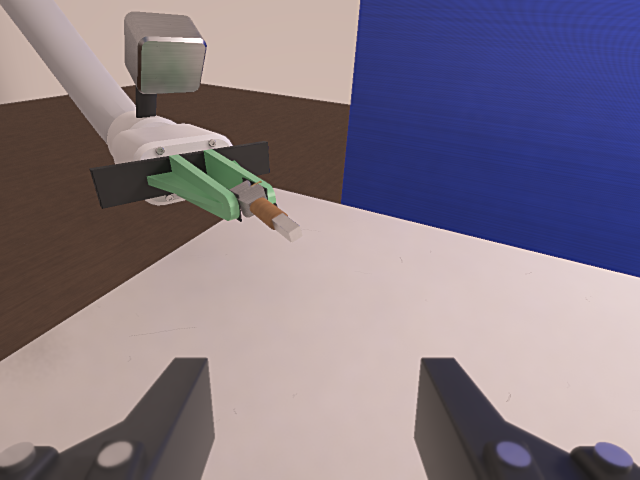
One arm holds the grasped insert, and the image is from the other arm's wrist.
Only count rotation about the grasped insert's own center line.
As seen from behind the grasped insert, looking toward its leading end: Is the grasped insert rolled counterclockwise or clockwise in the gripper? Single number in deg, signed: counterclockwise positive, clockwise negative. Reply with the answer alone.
-17
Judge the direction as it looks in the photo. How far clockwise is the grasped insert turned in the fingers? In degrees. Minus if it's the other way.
-17
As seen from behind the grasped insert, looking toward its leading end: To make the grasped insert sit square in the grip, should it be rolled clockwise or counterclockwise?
Counterclockwise
